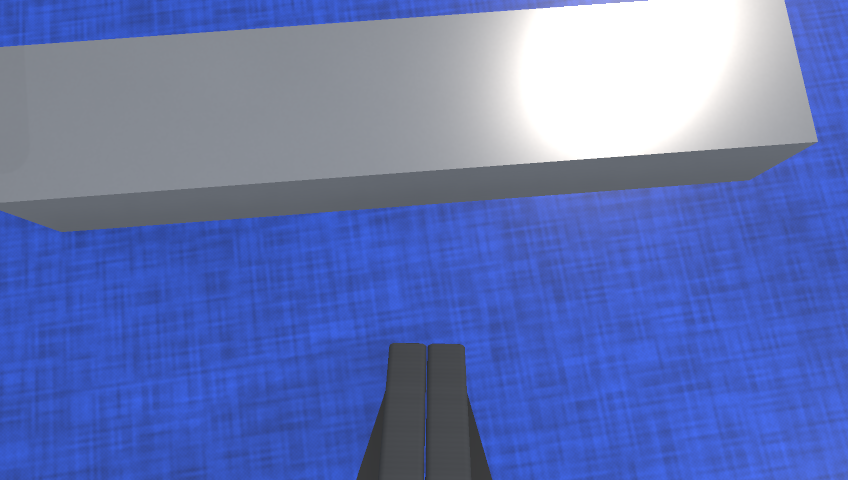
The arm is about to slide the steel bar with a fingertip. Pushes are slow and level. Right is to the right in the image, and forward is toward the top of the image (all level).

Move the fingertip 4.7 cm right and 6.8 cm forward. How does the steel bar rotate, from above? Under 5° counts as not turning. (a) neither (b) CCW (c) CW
b

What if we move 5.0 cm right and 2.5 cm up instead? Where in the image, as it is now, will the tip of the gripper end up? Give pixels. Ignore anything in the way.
[719, 356]
